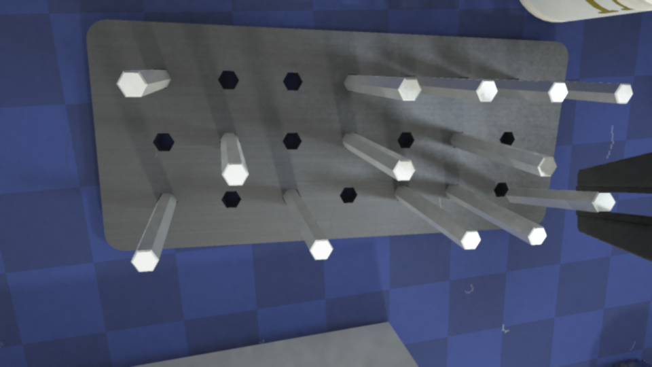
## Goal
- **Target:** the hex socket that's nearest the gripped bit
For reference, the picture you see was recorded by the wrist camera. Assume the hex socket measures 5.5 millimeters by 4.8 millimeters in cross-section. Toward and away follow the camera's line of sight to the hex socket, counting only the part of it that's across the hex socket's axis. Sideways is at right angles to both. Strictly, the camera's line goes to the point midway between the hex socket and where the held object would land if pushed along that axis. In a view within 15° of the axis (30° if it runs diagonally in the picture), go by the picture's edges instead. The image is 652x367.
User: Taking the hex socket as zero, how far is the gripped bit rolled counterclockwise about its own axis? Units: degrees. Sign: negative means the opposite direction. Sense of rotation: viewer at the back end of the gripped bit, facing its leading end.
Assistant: 0

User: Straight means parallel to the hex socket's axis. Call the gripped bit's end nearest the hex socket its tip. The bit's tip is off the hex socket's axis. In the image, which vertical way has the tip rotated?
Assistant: Down

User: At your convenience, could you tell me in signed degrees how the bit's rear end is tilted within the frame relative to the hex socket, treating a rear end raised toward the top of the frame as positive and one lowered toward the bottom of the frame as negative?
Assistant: +8°

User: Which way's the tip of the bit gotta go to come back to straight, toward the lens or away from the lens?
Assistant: Toward

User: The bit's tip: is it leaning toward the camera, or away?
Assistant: away

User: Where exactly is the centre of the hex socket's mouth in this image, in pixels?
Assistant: [501, 189]

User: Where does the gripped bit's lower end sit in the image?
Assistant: [513, 195]

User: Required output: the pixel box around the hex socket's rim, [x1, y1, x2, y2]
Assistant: [493, 182, 508, 197]

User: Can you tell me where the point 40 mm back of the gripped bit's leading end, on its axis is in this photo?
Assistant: [587, 200]

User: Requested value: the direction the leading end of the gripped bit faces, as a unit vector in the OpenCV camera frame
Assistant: [0.00, 0.00, 1.00]

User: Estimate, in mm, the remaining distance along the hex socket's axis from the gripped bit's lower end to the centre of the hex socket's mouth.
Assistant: 6.8 mm

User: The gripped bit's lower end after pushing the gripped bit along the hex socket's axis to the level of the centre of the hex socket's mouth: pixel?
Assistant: [500, 189]
